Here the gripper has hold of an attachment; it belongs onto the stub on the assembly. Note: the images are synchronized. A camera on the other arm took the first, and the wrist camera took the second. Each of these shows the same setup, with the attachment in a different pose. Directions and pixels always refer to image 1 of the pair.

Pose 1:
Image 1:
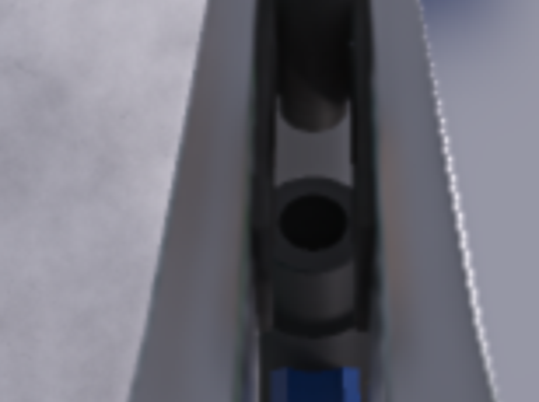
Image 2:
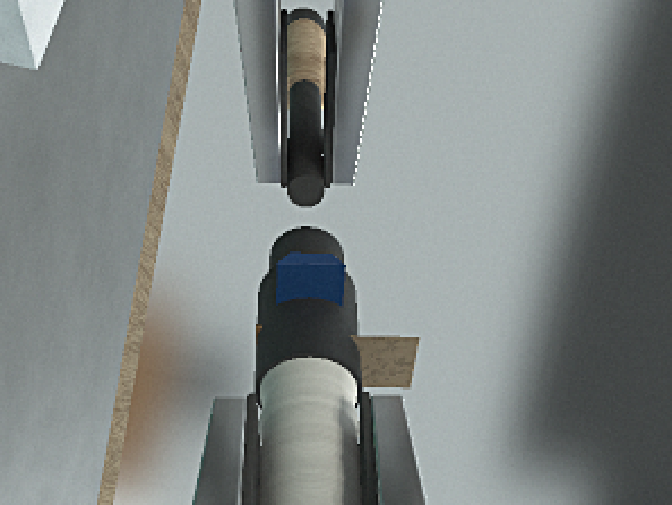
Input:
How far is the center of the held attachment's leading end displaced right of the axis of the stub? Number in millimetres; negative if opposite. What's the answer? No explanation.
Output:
0
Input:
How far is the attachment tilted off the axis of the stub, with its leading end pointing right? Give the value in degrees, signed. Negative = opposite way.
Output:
0
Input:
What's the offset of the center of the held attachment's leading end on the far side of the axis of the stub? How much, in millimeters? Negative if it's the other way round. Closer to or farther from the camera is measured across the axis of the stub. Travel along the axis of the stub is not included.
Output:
0

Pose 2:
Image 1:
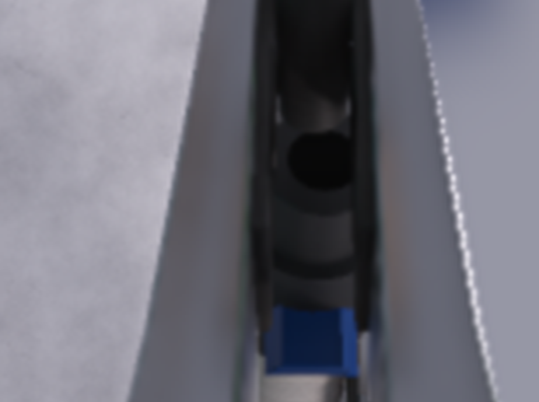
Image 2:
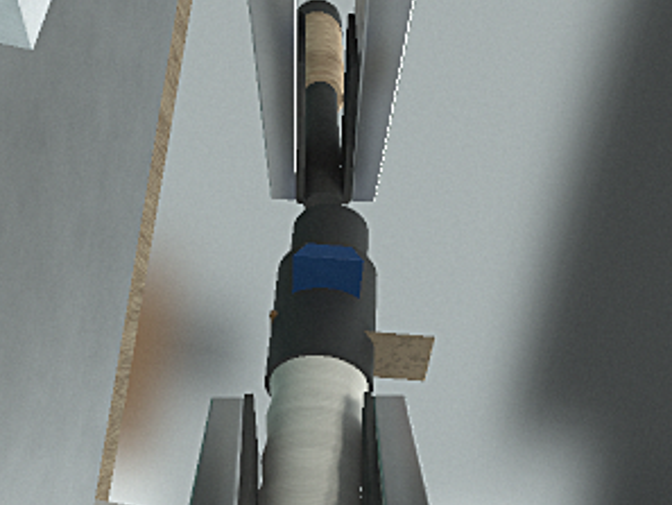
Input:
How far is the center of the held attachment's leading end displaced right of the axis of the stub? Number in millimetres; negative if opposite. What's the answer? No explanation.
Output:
1
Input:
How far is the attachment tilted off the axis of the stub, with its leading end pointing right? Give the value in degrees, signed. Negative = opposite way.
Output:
4
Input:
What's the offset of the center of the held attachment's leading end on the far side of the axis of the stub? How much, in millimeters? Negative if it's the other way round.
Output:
-1

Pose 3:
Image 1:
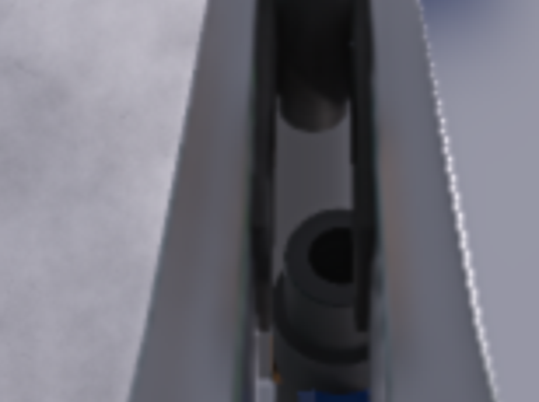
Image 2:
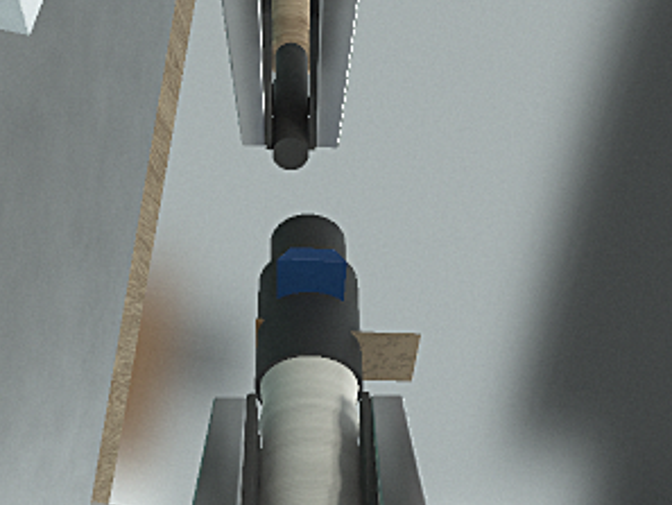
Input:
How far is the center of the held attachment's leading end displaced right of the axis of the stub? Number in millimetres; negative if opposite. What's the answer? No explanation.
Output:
3
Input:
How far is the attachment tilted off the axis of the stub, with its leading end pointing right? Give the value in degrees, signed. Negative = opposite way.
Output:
0
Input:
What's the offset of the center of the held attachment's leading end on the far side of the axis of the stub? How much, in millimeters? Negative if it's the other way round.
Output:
0

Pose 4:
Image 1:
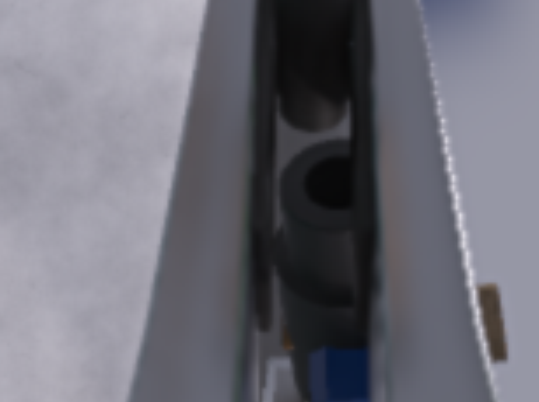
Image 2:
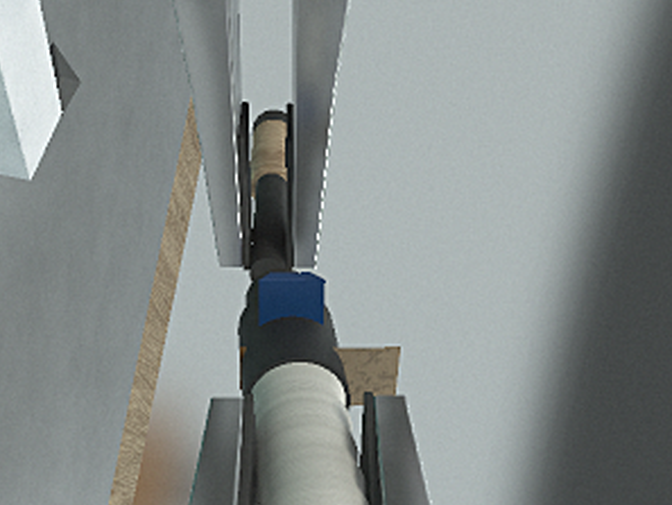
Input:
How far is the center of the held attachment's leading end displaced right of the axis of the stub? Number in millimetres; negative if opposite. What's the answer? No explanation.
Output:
3
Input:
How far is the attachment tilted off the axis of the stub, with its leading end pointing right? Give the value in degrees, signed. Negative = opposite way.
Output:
-5
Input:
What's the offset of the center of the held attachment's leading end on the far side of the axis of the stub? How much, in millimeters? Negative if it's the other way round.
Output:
-1

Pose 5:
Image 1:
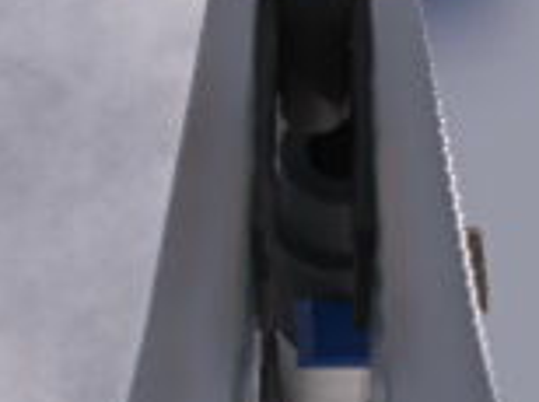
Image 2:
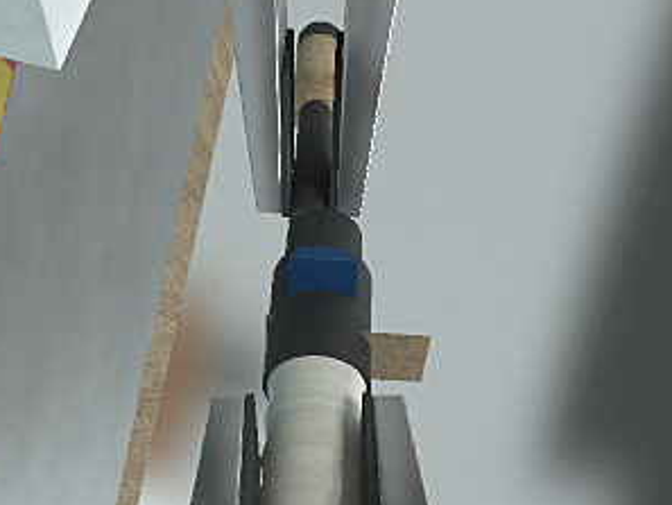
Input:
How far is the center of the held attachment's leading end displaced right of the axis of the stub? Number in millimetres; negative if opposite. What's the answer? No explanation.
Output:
3
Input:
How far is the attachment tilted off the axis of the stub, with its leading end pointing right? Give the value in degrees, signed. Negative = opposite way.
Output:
0
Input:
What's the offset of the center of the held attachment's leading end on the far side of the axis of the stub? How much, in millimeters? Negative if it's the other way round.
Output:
-1
